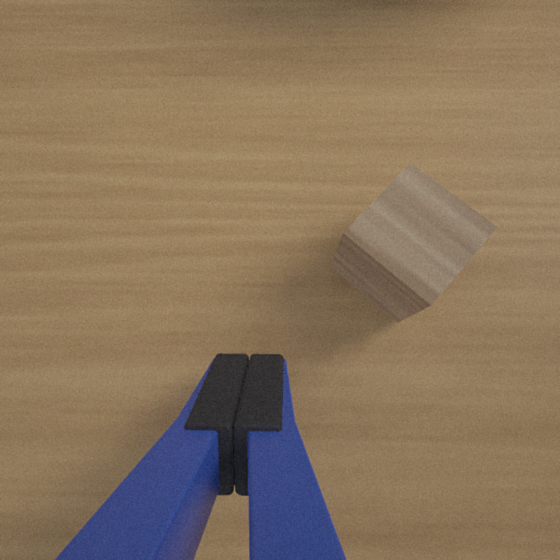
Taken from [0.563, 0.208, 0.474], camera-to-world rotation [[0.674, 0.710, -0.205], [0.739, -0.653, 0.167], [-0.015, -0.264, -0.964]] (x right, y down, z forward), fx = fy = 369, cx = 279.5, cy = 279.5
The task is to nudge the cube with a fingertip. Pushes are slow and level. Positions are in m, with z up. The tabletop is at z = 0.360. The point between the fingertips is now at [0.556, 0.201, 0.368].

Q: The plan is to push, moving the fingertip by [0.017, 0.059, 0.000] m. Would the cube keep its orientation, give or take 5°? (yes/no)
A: no

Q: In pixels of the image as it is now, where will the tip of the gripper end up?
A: [438, 285]
